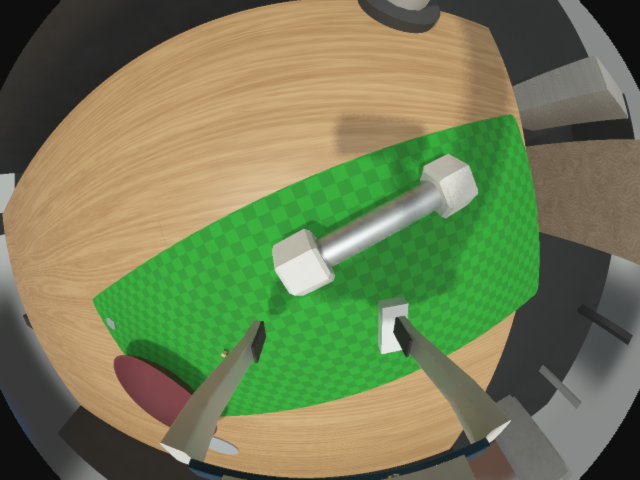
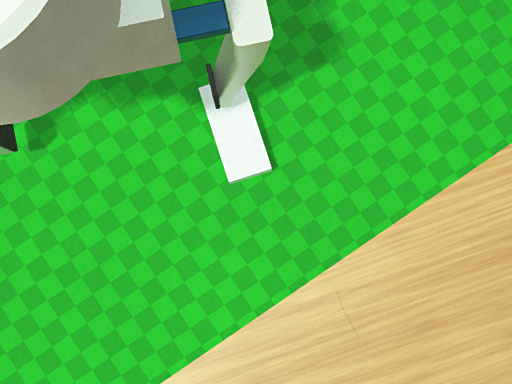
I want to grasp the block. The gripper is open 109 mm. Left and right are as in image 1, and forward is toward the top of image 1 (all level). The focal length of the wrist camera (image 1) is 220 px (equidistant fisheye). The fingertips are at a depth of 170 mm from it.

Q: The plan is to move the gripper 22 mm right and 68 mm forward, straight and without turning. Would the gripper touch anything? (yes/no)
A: yes

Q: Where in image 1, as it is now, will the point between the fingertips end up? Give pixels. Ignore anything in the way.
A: (363, 250)

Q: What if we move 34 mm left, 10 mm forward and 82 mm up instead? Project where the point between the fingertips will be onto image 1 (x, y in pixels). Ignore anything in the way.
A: (271, 402)

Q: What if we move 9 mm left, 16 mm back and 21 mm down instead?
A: (319, 330)
